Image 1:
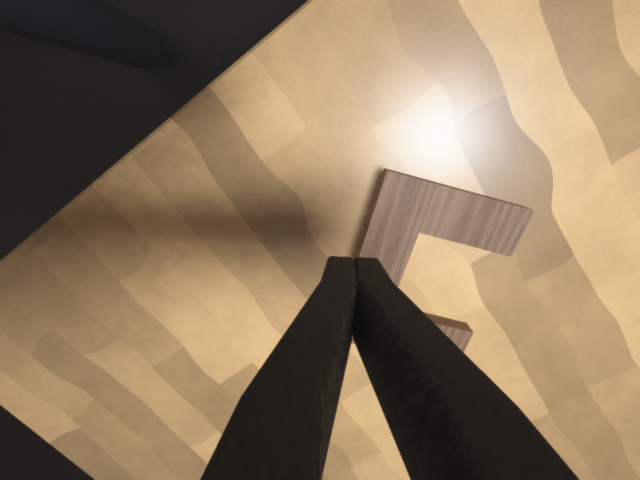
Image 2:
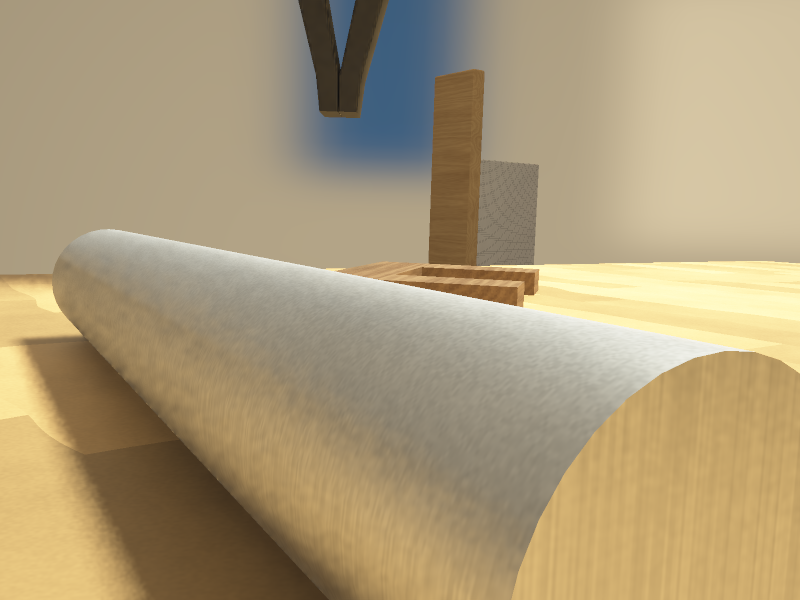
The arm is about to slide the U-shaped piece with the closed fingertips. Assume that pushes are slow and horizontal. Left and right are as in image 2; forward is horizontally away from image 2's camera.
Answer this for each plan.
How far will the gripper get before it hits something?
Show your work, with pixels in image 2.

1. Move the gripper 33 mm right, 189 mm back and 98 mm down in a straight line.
Path of the gripper's tip: (340, 114) to (402, 415)
Height above the table: 84 mm to -14 mm
After 185 mm, a finger hits the table at (392, 337).
Answer: About 185 mm
